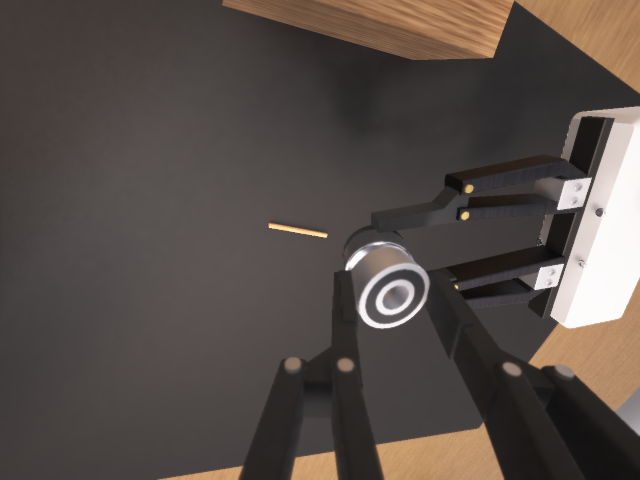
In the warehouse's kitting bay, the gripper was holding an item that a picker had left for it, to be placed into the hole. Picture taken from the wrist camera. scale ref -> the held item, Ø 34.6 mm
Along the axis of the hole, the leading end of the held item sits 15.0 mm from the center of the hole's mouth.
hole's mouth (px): (380, 273)
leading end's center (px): (379, 278)
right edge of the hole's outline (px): (412, 264)
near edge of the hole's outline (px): (372, 245)
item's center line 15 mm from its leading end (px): (395, 297)
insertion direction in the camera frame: [0.01, -0.44, 0.90]
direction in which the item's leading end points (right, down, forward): [-0.30, -0.44, 0.85]
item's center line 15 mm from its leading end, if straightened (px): (385, 297)
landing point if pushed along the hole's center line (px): (375, 263)

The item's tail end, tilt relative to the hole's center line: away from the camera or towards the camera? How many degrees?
away, 7°

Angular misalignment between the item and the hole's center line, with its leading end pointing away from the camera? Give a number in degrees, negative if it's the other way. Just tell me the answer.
-7

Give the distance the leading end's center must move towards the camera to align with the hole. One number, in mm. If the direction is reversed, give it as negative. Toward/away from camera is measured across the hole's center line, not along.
-7

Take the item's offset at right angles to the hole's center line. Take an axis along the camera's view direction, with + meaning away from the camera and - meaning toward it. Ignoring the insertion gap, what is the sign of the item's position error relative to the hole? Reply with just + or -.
-

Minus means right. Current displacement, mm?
1 mm

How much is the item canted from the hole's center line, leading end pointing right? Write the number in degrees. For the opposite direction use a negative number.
-17

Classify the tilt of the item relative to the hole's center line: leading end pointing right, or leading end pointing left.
left
